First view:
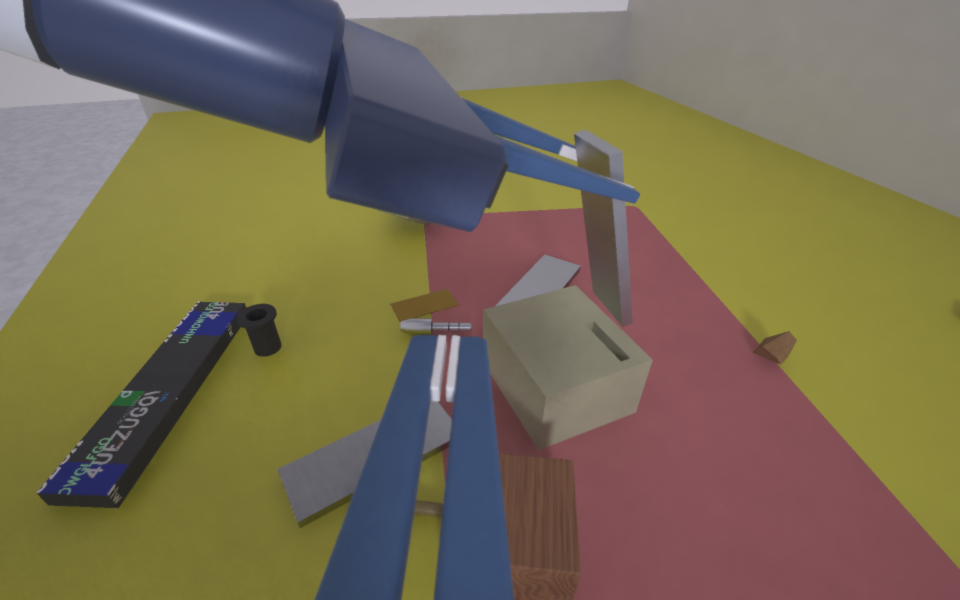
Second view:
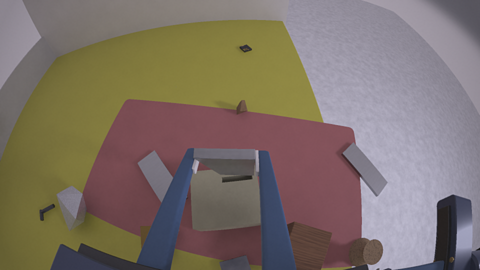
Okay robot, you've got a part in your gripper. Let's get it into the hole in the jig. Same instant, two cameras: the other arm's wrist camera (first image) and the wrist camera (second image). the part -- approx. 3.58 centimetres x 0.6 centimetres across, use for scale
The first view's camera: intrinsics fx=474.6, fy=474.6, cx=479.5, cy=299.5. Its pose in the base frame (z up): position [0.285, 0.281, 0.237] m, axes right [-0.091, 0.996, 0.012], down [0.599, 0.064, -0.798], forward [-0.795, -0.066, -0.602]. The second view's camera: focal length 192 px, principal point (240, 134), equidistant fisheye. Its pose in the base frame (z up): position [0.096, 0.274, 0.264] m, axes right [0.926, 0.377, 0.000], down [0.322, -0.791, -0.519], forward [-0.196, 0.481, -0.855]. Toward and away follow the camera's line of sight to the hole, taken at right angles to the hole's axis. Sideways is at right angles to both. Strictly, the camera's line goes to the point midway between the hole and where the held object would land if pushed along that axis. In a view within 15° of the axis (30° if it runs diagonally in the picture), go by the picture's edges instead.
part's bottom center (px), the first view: (611, 307)
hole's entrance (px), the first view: (606, 340)
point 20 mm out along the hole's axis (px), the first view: (612, 314)
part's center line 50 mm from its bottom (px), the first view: (604, 231)
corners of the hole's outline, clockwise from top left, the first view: (584, 323), (593, 321), (630, 358), (620, 361)
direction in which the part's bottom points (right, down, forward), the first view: [0.24, 0.77, 0.59]
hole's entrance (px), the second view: (237, 178)
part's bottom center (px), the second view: (237, 172)
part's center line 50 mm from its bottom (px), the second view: (232, 165)
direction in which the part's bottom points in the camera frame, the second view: [0.06, 0.30, 0.95]
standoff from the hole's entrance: 25.9 mm
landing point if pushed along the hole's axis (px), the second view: (237, 179)
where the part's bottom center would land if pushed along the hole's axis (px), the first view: (604, 341)
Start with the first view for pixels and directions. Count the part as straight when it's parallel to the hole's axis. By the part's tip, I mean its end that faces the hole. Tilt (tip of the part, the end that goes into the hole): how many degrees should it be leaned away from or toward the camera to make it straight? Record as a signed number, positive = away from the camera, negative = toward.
-5°
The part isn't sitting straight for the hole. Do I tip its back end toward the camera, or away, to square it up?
Away
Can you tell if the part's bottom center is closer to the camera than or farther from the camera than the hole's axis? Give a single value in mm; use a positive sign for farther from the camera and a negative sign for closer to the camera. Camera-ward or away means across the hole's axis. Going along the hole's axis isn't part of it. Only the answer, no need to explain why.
-1.4
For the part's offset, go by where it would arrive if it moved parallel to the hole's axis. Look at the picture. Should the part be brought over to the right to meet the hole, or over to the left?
right
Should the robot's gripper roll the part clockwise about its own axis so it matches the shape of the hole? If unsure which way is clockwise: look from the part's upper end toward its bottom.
no
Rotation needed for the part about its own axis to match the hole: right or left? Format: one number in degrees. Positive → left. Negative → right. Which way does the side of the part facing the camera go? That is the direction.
-9
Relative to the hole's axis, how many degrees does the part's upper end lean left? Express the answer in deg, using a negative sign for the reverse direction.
13
